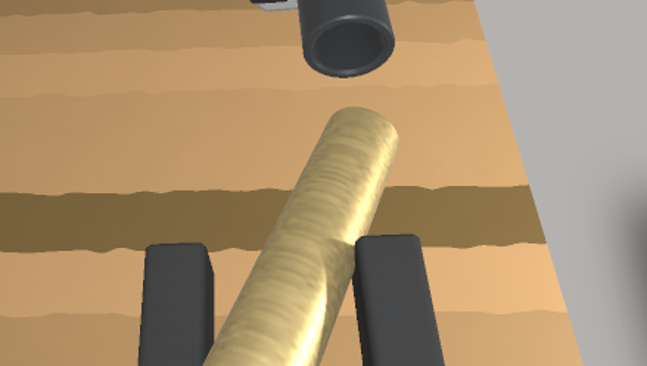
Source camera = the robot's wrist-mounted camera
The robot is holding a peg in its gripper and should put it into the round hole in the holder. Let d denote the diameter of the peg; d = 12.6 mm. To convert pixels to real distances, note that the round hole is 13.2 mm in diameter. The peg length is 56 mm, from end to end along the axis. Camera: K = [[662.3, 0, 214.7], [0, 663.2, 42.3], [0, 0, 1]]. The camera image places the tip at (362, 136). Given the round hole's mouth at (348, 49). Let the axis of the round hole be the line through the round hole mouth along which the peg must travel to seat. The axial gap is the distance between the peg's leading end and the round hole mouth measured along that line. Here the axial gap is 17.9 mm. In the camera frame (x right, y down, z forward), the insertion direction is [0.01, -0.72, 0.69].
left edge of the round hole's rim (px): (314, 55)
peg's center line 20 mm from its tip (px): (326, 217)
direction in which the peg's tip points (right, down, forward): [0.43, -0.51, 0.75]
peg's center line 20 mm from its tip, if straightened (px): (381, 244)
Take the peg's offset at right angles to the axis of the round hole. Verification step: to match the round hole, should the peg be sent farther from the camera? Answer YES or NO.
NO
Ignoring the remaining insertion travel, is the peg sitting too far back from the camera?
Yes.
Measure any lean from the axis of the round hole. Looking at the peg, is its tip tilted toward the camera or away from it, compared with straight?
away
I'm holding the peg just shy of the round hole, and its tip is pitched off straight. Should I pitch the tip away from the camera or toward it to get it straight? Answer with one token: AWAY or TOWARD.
TOWARD
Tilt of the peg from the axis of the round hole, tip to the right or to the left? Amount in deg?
21° right
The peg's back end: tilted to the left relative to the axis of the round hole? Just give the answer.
yes
